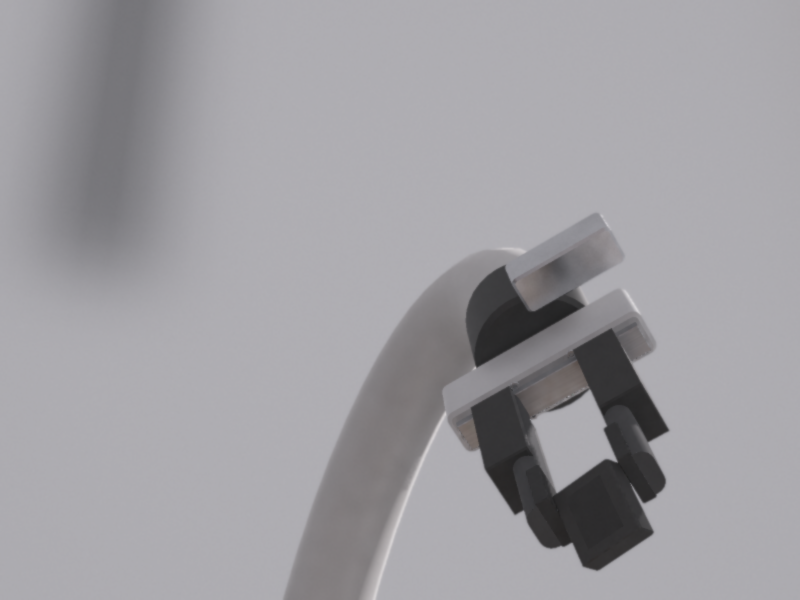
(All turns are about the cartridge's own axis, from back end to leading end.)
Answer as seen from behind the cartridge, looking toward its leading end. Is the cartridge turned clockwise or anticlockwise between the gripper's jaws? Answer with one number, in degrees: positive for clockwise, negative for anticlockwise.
18
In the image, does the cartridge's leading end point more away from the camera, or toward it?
toward
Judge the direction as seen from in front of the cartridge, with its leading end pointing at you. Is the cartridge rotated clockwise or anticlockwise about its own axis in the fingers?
anticlockwise
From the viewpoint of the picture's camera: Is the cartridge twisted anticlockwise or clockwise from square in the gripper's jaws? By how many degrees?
anticlockwise, 18°
